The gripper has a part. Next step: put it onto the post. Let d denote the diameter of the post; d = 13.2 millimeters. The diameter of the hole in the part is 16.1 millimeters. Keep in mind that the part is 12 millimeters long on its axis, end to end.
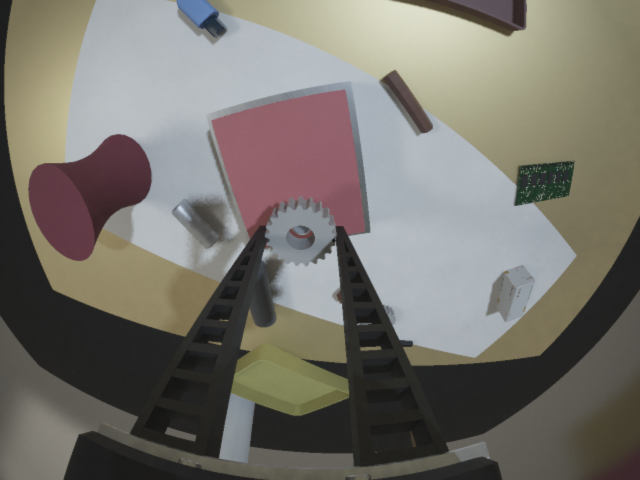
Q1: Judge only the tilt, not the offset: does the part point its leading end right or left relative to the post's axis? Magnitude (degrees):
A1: 0°
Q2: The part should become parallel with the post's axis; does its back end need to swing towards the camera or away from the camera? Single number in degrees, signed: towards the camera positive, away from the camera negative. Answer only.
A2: 0
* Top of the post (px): (301, 227)
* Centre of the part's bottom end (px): (301, 227)
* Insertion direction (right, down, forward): [0.00, -0.53, 0.85]
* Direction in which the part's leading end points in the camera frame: [0.00, -0.53, 0.85]
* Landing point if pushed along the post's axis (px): (301, 225)
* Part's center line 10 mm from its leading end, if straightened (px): (300, 236)
